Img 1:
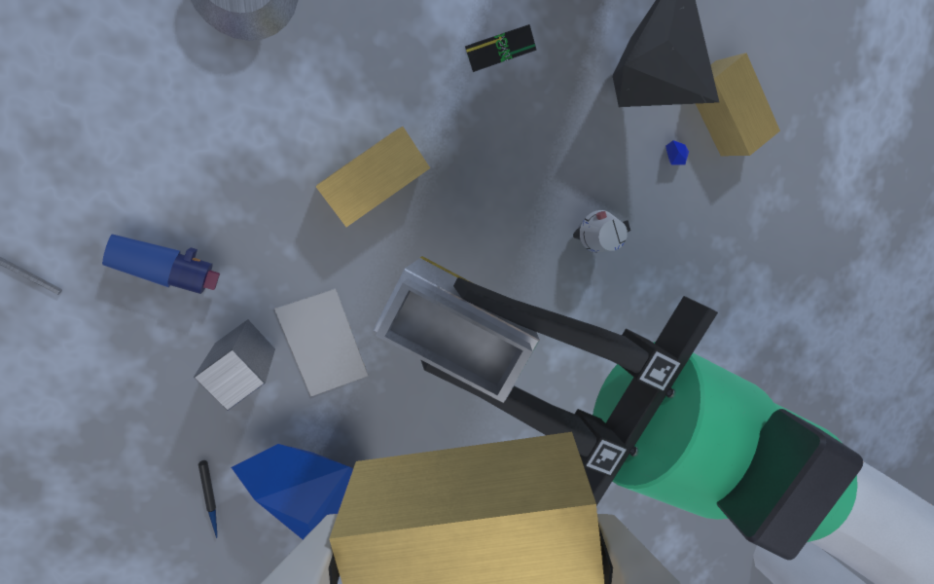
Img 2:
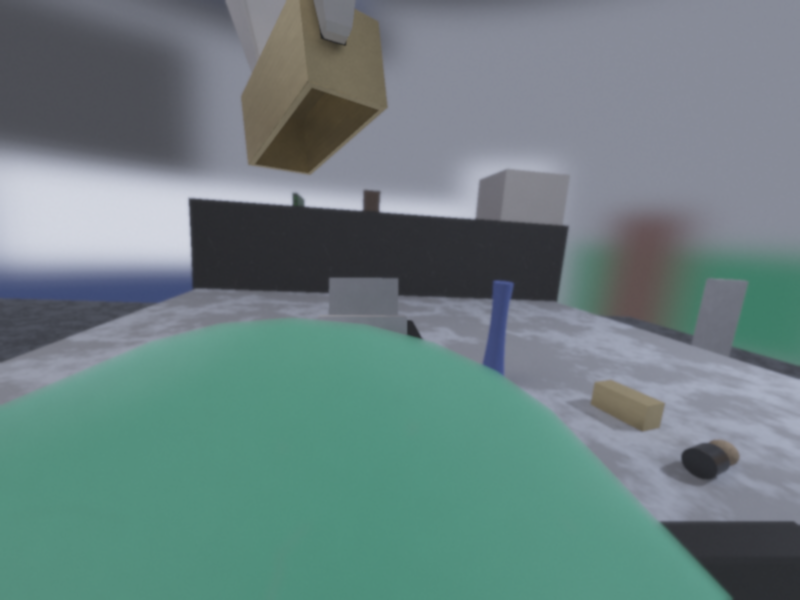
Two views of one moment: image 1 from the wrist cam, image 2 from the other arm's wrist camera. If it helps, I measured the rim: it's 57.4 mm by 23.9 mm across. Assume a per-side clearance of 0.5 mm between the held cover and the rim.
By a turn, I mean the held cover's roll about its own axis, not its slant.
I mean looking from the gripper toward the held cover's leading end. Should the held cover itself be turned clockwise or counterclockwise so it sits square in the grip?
Clockwise

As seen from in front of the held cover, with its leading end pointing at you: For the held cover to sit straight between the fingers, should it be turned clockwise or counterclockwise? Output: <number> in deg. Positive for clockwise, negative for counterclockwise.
-9

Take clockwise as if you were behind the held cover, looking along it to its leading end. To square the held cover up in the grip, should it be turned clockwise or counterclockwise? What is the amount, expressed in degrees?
Clockwise, 9°
